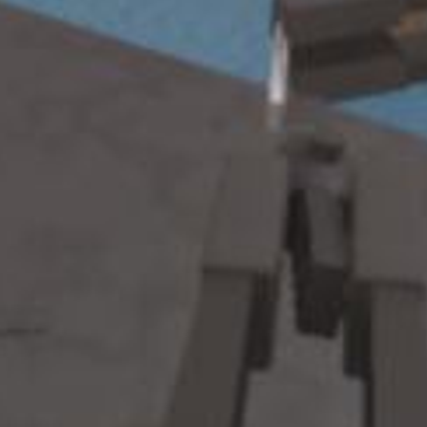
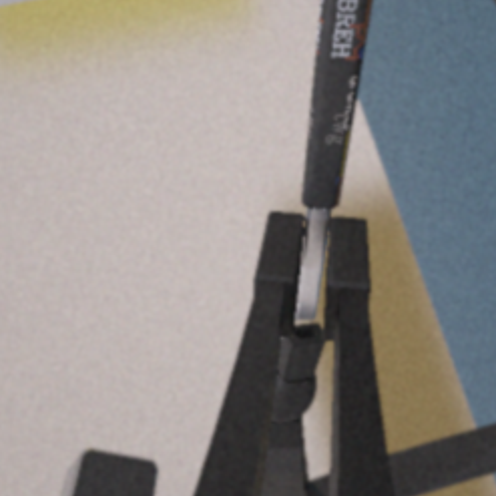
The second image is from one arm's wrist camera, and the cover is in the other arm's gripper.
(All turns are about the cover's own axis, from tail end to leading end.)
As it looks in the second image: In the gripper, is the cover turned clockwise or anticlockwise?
anticlockwise
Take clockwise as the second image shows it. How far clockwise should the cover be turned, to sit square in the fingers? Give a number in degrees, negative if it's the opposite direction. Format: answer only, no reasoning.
9
